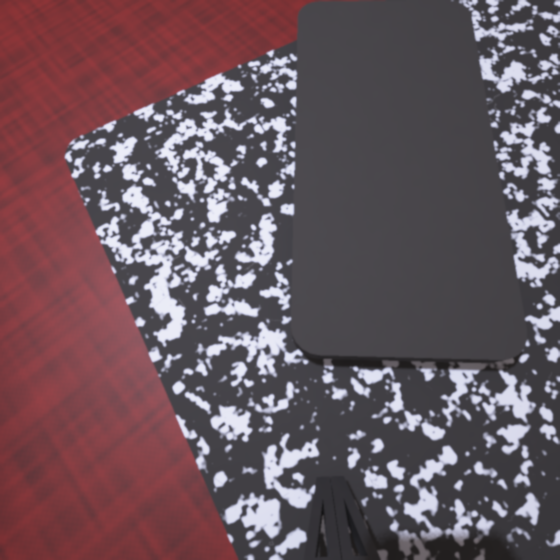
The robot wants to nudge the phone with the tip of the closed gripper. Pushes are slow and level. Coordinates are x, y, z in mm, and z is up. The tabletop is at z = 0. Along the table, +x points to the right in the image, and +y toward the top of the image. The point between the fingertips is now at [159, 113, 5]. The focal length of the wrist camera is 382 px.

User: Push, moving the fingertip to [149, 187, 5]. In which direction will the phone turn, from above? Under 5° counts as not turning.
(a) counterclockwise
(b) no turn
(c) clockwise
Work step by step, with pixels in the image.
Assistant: The push goes from [330, 483] to [293, 253].
In the image, it goes mostly up.
The center of mass is at [390, 156].
The push's line passes left of the center of mass.
Pushing up, left of the center of mass, turns it clockwise.
Answer: c
